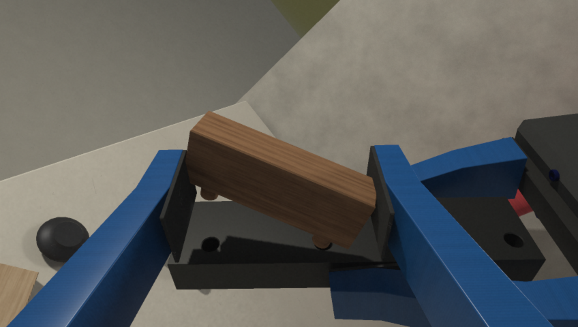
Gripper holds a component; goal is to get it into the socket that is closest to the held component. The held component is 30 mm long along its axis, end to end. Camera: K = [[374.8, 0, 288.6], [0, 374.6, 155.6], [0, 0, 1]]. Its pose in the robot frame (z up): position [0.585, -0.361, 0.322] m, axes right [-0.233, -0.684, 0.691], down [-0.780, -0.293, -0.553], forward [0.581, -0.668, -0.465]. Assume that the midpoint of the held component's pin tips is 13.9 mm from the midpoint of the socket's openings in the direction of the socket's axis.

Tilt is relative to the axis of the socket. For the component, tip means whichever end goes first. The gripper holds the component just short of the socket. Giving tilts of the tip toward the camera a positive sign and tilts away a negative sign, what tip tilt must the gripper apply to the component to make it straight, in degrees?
+4°

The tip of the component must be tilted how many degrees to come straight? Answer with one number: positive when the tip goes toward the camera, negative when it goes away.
+4°

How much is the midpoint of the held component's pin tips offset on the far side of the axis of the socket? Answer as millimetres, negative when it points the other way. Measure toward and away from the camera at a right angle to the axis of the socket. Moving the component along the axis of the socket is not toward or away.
0

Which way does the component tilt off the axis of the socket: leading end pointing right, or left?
Left

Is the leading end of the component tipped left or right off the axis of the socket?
Left

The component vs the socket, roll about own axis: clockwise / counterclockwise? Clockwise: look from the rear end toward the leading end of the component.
Clockwise

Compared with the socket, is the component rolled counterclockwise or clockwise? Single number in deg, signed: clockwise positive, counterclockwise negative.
16

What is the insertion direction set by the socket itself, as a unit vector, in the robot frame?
[-0.25, -0.66, -0.71]

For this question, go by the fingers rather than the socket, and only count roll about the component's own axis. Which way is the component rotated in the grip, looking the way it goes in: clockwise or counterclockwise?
clockwise

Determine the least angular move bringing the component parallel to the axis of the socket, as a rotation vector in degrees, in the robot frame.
[-16, 7, -1]
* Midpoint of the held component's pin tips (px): (264, 218)
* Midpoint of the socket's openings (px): (266, 243)
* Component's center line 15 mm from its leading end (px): (275, 189)
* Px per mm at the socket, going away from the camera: 2.2
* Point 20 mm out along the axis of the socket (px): (263, 206)
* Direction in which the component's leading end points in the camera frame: [-0.28, 0.73, 0.62]
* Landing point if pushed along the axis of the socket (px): (266, 243)
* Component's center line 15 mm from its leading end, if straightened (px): (261, 187)
